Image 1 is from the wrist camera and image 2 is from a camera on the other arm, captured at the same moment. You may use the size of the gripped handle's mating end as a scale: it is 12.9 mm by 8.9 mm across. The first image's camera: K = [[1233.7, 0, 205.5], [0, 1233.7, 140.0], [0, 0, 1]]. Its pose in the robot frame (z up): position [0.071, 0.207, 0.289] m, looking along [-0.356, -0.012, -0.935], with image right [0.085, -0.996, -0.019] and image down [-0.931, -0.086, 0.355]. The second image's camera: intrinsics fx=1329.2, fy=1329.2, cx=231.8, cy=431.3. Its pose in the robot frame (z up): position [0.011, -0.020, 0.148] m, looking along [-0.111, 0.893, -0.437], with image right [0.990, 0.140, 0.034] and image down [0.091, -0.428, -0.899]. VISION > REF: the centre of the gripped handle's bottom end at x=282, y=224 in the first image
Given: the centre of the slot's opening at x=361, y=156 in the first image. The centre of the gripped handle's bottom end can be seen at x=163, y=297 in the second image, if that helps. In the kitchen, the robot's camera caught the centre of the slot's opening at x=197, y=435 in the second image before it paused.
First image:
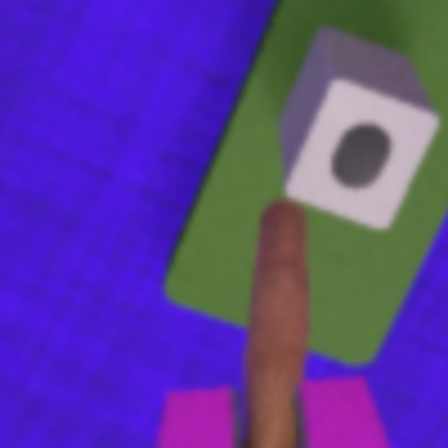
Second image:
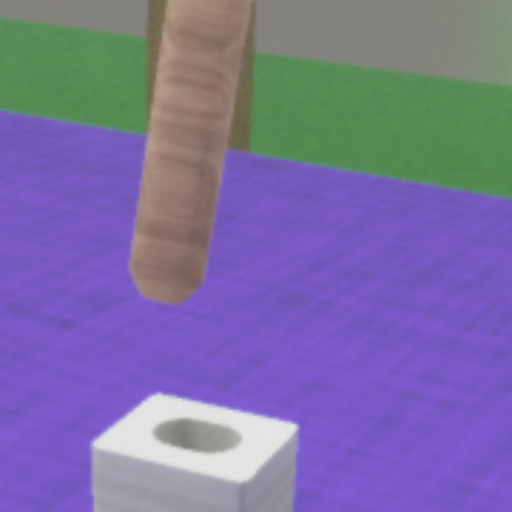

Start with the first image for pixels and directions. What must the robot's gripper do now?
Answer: Tilt the gripped handle's back end 8.1° away from the camera, pivoting on its leading end. Roll it 13.7° clockwise, as seen from its back end. Shift the gripped handle 17.7 mm right and 4.2 mm toward the camera. Then push it straight in.
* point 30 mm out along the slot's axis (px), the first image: x=377, y=216
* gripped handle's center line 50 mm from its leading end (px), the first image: x=277, y=319
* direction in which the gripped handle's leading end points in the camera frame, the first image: [0.08, -0.23, 0.97]
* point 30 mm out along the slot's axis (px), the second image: x=201, y=259
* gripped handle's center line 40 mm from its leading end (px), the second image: x=200, y=56
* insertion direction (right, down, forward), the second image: [-0.03, 0.90, 0.44]
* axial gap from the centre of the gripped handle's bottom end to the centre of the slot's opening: 17.5 mm
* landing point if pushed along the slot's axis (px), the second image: x=161, y=391
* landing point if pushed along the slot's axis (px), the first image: x=279, y=189

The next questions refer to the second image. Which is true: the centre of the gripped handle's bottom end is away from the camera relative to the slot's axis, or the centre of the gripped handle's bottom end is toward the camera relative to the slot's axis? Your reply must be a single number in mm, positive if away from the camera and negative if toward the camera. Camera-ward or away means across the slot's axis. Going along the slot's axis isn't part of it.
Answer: 17.1

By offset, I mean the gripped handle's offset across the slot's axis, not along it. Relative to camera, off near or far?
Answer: Far
